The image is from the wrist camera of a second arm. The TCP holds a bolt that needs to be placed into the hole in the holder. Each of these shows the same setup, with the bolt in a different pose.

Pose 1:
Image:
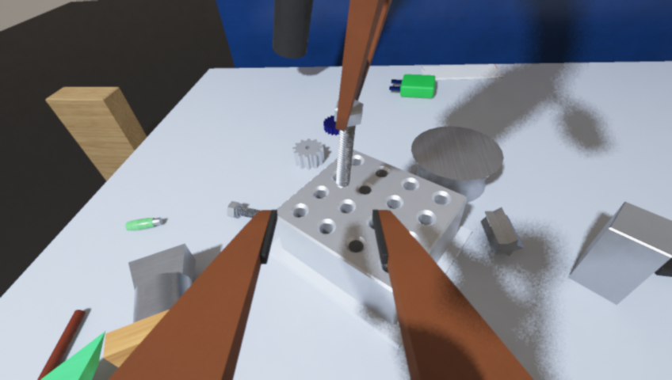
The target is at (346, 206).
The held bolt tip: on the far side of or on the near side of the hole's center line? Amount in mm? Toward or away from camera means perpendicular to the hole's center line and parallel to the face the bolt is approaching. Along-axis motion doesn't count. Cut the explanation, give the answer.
4 mm to the near side
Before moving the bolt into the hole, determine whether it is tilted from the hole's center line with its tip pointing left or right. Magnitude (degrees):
6° left
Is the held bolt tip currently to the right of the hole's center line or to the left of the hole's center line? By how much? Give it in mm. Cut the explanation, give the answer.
2 mm left
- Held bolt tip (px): (342, 183)

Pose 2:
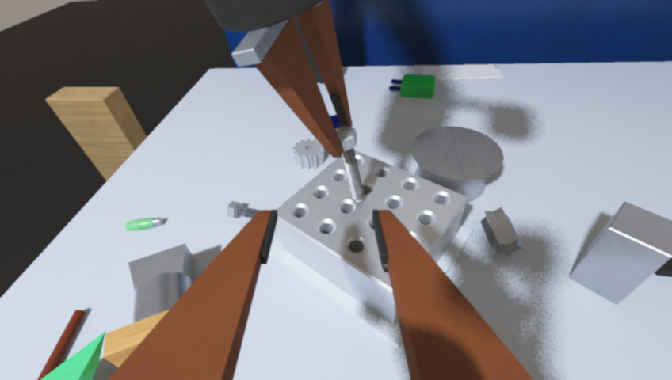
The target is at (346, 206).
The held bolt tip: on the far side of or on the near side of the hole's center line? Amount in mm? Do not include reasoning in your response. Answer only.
7 mm to the far side
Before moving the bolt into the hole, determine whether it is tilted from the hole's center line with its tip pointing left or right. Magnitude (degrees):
8° right
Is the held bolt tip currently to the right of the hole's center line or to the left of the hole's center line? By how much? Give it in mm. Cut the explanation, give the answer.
10 mm right
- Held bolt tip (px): (358, 197)

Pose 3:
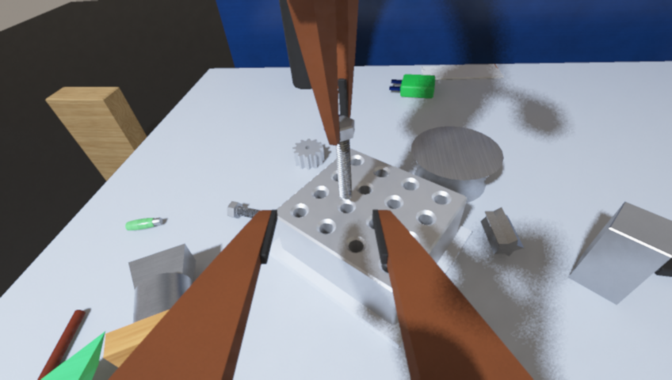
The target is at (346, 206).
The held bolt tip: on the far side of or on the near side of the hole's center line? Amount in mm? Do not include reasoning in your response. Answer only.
0 mm
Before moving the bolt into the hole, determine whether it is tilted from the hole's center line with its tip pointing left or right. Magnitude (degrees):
0°
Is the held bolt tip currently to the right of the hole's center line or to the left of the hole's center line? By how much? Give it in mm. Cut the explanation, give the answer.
0 mm
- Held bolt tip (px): (345, 196)

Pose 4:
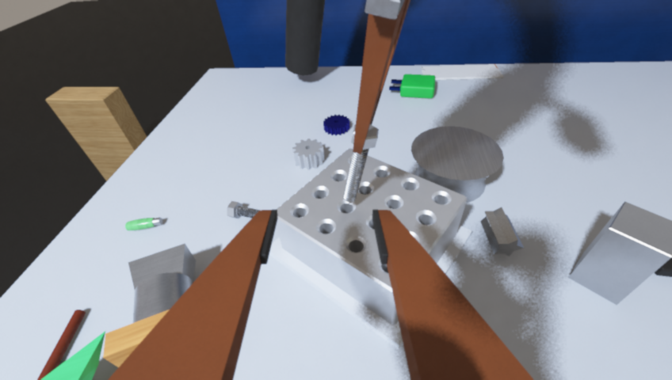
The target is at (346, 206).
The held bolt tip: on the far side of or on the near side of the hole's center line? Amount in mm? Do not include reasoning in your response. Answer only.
1 mm to the near side
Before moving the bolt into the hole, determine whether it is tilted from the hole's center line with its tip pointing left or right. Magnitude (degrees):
11° left
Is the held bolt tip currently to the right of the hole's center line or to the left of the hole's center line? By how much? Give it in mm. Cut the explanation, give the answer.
3 mm right
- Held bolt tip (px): (349, 198)

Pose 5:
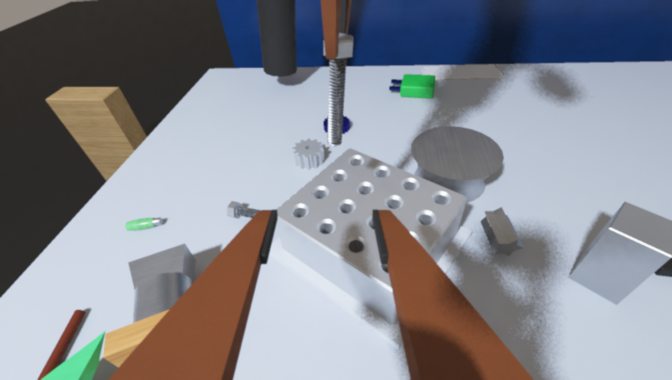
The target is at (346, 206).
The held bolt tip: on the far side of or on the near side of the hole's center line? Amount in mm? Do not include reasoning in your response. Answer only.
2 mm to the far side
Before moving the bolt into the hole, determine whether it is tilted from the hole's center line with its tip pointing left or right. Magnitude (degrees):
6° left
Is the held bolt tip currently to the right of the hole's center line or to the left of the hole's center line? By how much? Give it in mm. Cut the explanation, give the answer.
5 mm left
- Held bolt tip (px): (334, 142)
